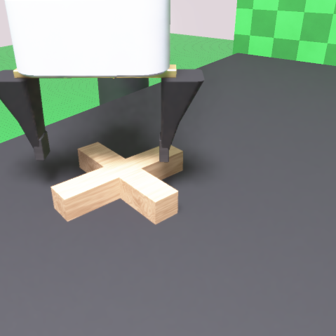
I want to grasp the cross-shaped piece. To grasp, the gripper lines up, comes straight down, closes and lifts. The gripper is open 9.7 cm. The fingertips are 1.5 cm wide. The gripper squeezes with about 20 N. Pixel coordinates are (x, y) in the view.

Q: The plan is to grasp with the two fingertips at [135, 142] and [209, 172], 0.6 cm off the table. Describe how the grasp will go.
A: It's held firmly, and lifts cleanly.
